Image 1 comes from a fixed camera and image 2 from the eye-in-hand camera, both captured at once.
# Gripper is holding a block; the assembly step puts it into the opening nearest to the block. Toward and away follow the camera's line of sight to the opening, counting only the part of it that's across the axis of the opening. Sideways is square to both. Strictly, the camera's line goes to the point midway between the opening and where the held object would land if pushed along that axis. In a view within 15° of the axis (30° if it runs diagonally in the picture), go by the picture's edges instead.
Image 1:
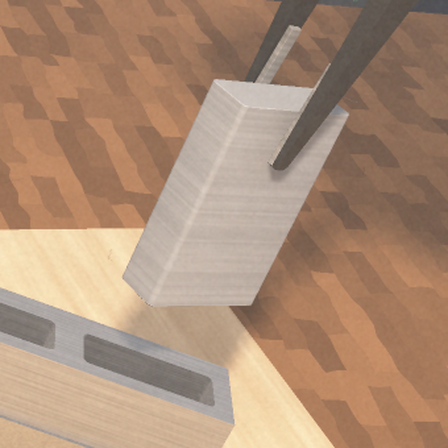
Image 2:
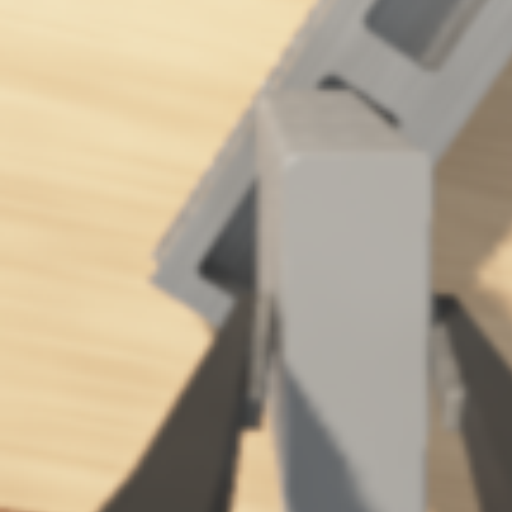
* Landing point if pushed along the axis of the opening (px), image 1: (146,367)
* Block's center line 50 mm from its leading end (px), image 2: (338,307)
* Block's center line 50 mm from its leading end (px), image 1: (253,155)
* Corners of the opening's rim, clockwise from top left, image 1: (83,332), (212,378), (215,407), (83,361)
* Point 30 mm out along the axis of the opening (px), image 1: (187,297)
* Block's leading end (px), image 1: (187,291)

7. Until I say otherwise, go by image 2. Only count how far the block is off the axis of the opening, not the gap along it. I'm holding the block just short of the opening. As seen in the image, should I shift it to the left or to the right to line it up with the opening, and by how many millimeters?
To the left, 1.2 mm

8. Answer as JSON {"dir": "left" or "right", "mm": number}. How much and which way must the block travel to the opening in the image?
{"dir": "left", "mm": 1.2}
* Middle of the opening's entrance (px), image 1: (148,369)
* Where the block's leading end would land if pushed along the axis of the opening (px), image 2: (304,197)
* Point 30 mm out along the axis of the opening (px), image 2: (300,227)
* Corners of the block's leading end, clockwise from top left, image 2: (256,90), (358,90), (356,358), (259,360)
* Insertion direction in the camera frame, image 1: [-0.33, 0.78, 0.53]

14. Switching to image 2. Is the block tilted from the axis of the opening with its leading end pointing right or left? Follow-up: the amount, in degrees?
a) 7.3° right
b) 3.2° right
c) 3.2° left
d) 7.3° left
c
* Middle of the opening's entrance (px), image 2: (297,198)

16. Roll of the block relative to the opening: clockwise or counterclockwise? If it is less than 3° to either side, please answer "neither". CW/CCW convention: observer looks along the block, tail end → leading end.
Counterclockwise

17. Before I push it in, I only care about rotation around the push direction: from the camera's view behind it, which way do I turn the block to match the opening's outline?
Clockwise
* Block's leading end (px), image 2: (307,228)
